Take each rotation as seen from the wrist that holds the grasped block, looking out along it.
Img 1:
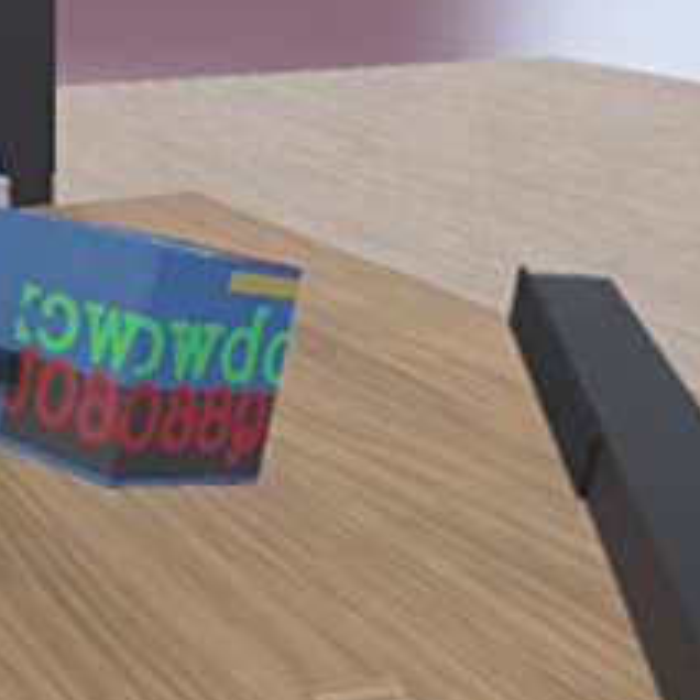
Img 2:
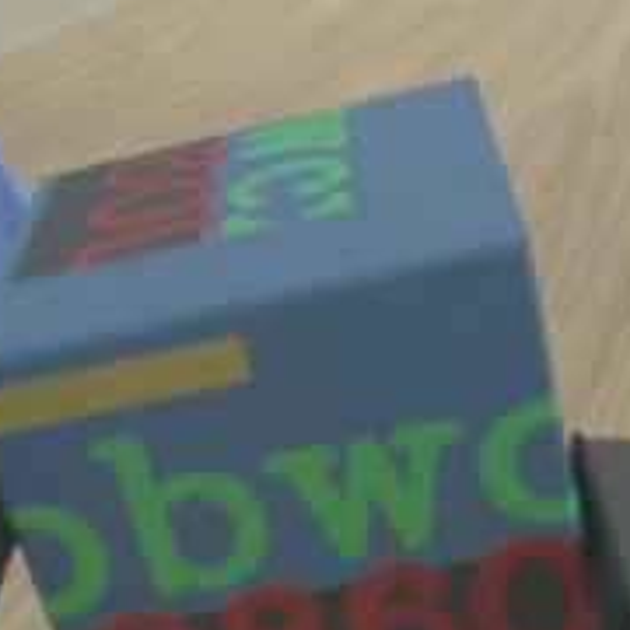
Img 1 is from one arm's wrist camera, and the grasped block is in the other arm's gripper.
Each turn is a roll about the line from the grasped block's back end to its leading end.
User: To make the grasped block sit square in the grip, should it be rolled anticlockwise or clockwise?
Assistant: clockwise
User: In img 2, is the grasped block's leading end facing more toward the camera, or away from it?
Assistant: away
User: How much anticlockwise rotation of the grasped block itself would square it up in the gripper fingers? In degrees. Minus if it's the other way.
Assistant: -16
